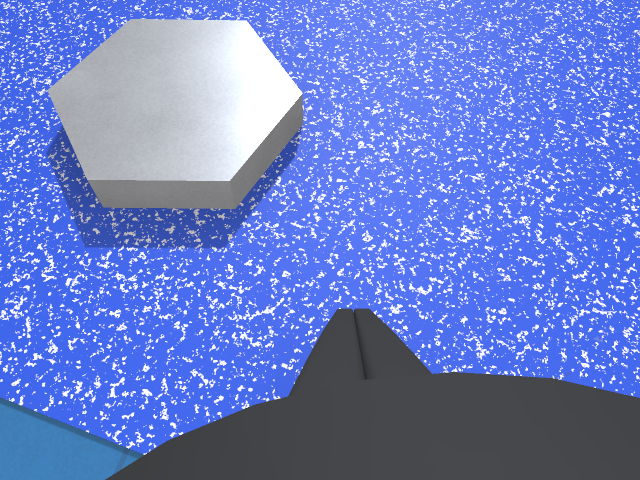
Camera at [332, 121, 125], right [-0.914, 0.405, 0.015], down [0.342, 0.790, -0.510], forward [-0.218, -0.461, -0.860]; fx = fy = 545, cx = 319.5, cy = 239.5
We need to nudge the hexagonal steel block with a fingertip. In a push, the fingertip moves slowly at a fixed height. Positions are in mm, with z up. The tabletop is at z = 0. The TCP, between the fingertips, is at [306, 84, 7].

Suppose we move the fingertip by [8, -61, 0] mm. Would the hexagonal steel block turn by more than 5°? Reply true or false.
false

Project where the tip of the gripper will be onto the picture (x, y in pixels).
[232, 150]

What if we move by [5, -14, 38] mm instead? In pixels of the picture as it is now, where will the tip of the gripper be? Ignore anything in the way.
[306, 199]

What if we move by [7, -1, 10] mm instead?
[323, 324]

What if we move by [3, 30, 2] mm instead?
[402, 465]
